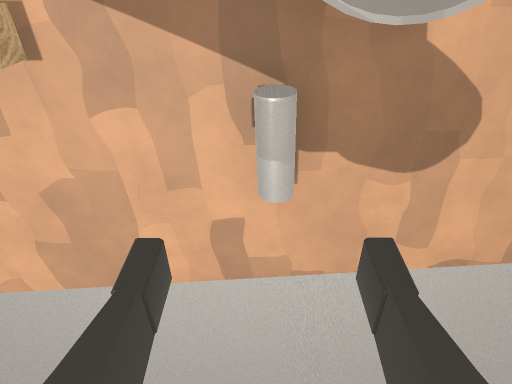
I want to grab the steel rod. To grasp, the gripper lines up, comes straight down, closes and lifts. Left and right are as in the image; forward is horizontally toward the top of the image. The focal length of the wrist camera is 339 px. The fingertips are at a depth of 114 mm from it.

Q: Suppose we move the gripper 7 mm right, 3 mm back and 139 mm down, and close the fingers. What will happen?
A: It's held firmly, and lifts cleanly.

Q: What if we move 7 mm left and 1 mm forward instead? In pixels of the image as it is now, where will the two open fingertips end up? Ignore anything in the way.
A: (146, 257) and (337, 257)

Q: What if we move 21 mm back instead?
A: (176, 299) and (349, 299)

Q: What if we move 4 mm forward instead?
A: (166, 250) and (360, 250)

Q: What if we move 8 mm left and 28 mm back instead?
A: (157, 310) and (325, 311)

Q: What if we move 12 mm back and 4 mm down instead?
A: (175, 273) and (350, 273)

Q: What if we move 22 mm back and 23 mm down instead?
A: (188, 256) and (337, 256)

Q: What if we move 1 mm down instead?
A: (168, 257) and (358, 257)

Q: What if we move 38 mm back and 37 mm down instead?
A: (196, 260) and (327, 259)
